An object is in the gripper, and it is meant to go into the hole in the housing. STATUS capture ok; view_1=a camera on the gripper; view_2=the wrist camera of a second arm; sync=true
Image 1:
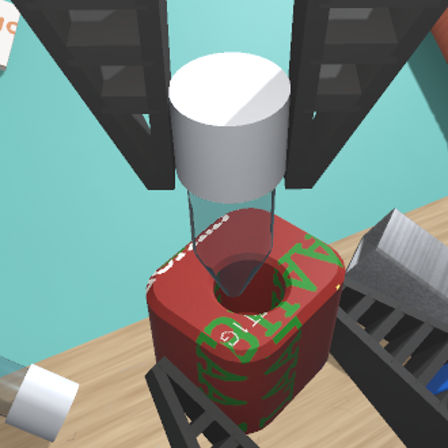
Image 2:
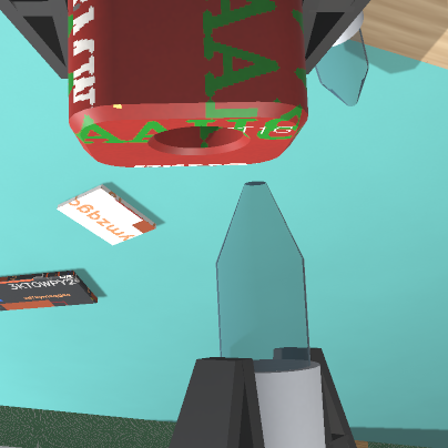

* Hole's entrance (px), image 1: [249, 283]
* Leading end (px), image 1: [233, 290]
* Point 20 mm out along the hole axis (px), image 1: [252, 204]
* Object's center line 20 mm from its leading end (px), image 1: [231, 204]
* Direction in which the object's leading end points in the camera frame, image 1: [0.03, 0.55, 0.84]
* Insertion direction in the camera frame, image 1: [0.01, 0.55, 0.84]
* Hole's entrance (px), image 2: [199, 142]
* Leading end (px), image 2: [255, 183]
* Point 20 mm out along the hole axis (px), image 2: [203, 267]
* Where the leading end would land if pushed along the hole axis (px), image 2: [253, 135]
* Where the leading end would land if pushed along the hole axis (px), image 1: [233, 316]

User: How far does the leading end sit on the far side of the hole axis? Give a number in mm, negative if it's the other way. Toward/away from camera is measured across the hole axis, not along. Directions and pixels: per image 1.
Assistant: -8

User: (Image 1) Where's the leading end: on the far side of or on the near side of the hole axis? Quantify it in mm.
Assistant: 8 mm to the near side

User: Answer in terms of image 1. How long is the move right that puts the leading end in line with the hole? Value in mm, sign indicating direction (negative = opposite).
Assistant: 3

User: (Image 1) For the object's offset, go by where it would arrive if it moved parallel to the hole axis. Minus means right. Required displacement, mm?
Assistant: -3 mm

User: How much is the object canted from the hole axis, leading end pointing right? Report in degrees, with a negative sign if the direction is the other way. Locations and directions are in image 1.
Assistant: 1.0
